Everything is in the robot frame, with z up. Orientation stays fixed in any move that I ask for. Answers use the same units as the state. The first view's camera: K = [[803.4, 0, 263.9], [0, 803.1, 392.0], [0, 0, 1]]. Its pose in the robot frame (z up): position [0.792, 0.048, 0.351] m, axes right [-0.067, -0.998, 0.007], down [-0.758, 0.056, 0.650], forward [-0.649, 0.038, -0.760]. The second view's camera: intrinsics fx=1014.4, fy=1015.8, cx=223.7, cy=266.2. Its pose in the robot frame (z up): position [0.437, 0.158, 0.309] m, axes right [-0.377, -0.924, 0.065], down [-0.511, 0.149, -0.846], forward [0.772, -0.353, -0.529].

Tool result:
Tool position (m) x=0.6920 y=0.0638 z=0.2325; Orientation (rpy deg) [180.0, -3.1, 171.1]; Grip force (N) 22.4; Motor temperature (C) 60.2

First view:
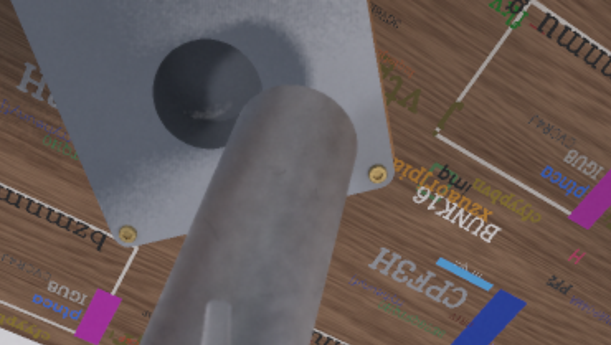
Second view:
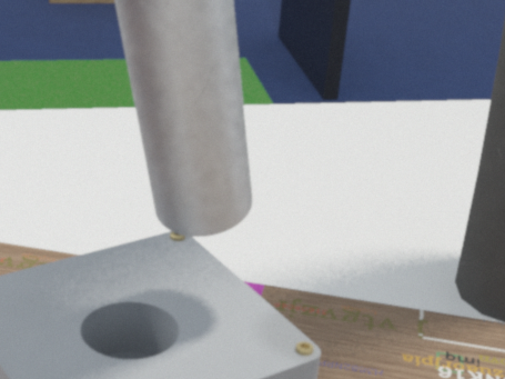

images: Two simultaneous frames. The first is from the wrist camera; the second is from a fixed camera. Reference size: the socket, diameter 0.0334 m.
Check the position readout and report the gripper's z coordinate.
0.2325 m

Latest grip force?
22.4 N

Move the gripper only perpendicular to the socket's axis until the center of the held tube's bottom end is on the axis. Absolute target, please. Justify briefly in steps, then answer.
Now at x=0.6920 y=0.0638 z=0.2325
Move by x=-0.0023 y=0.0251 z=0.0000
x: 0.6920 - 0.0023 = 0.6897
y: 0.0638 + 0.0251 = 0.0889
z: 0.2325 + 0.0000 = 0.2325
So: x=0.6897 y=0.0889 z=0.2325
